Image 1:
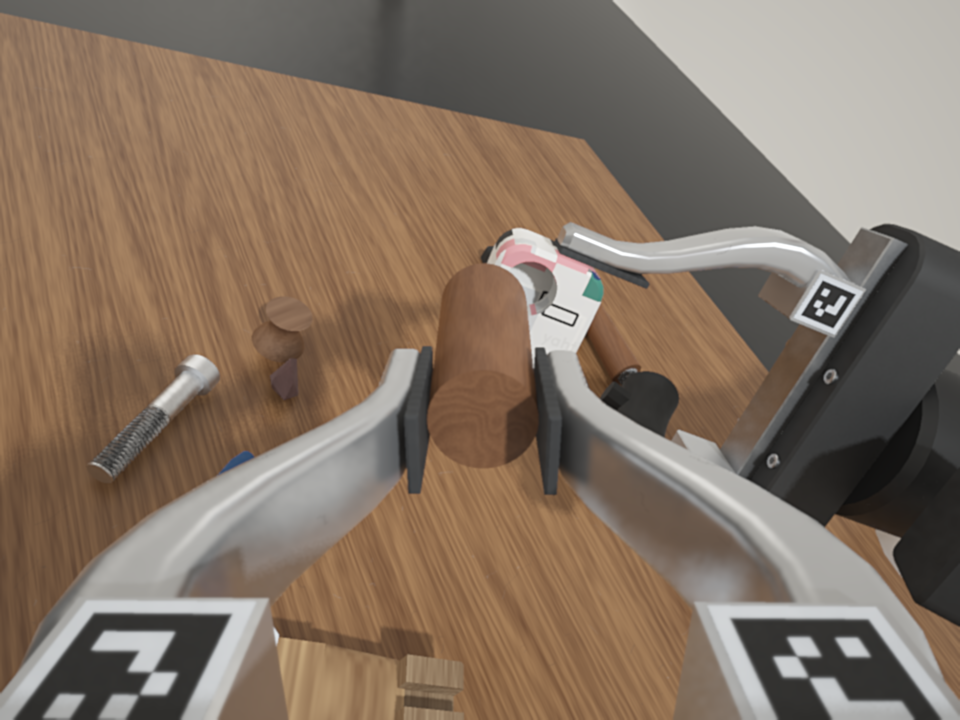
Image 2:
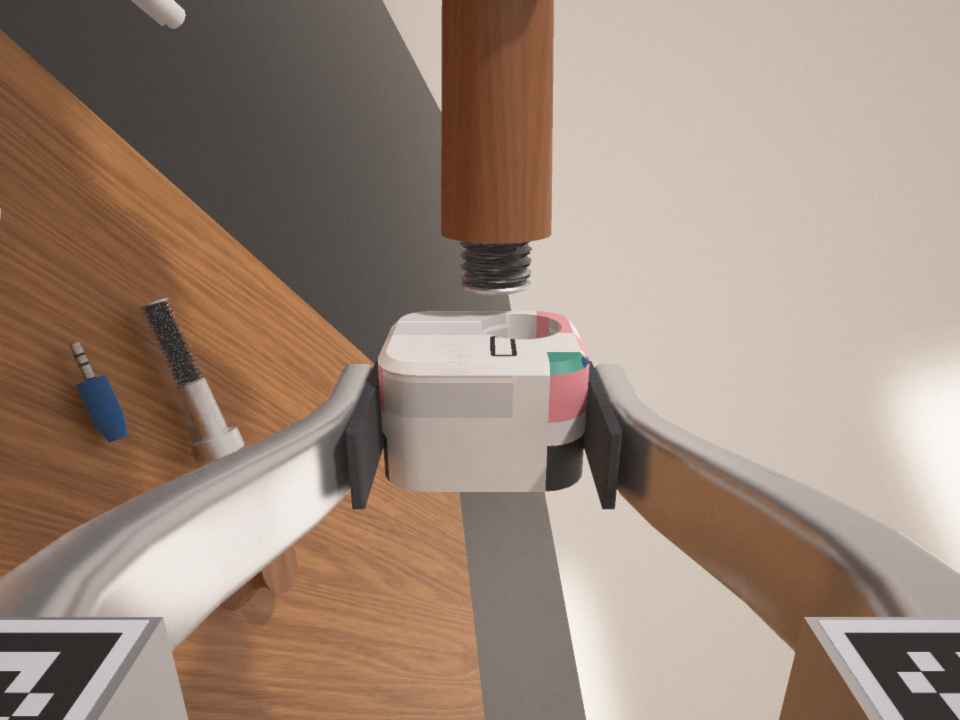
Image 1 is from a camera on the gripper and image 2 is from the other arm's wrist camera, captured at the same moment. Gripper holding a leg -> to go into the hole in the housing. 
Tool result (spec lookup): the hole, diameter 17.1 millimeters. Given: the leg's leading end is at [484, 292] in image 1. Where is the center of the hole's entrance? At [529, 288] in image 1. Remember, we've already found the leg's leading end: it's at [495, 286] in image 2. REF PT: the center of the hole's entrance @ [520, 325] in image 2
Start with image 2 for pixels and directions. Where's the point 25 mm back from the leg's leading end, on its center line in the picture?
[496, 169]
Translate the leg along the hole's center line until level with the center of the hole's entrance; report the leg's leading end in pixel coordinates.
[495, 308]
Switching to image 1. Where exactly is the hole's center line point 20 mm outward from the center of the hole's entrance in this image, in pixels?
[533, 309]
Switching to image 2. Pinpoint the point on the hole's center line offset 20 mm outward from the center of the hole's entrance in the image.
[522, 228]
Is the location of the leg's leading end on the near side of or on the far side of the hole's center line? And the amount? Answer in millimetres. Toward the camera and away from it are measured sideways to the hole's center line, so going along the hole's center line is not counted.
12.6 mm to the far side
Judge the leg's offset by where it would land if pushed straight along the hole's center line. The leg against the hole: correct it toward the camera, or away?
toward the camera
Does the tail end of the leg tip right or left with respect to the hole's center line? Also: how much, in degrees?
0°
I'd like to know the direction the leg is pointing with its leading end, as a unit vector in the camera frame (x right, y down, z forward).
[0.00, 0.93, 0.36]
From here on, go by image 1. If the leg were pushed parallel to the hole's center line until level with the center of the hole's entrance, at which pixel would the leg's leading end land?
[484, 288]
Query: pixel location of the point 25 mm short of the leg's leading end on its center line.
[483, 320]
